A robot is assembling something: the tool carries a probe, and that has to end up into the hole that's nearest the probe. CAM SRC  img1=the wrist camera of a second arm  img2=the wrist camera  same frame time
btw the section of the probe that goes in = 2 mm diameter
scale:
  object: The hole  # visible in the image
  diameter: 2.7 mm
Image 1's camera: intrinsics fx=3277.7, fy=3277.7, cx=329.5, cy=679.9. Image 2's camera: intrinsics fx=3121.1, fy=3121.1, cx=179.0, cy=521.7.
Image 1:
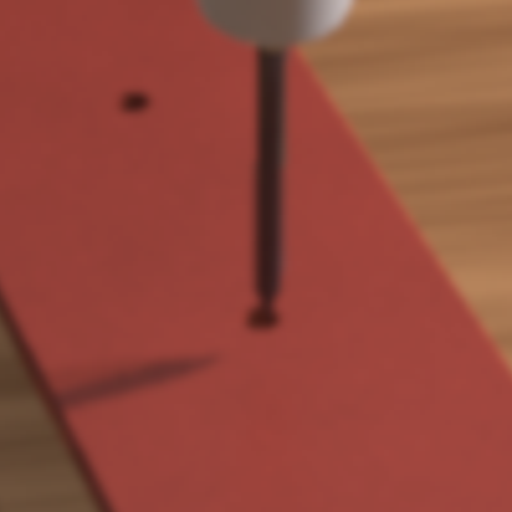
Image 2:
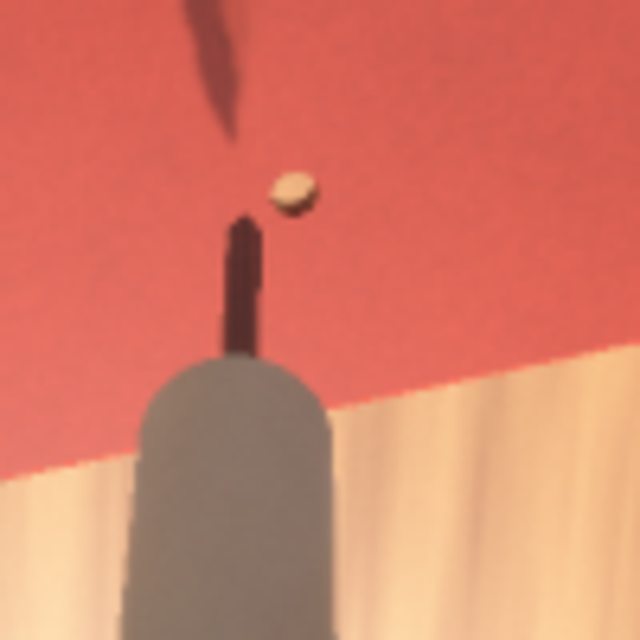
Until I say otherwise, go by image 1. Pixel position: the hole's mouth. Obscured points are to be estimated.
(260, 318)
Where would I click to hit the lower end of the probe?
(267, 315)
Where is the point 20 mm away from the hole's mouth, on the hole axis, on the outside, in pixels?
(257, 80)
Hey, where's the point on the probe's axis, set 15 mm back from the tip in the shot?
(270, 158)
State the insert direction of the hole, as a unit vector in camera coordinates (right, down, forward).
[0.00, 0.70, 0.71]
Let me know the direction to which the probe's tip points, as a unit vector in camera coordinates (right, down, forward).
[-0.03, 0.59, 0.81]
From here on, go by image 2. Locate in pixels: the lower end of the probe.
(245, 215)
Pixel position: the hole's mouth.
(295, 195)
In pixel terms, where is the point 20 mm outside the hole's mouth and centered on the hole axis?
(351, 340)
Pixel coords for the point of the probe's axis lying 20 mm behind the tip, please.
(239, 364)
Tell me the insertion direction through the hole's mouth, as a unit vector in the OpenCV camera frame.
[-0.11, -0.47, 0.87]
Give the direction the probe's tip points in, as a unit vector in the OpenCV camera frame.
[0.03, -0.47, 0.88]
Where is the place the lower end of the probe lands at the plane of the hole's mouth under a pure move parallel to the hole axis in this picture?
(238, 196)
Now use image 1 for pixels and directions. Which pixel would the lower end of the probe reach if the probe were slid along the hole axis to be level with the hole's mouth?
(267, 348)
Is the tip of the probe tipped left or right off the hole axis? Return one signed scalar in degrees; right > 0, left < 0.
-1
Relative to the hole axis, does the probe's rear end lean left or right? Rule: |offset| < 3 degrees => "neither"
neither
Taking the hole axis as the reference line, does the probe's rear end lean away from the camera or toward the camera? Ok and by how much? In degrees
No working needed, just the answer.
Toward, 8 degrees
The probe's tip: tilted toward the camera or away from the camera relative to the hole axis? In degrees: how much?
Away, 8 degrees
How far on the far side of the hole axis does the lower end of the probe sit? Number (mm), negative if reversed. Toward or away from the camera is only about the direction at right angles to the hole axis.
-3.3
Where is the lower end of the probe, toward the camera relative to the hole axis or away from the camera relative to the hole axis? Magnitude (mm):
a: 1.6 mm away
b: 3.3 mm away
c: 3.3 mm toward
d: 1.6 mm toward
c
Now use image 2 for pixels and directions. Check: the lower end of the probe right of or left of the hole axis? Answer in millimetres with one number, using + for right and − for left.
-3.1
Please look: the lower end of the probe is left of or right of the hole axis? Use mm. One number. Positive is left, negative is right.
3.1
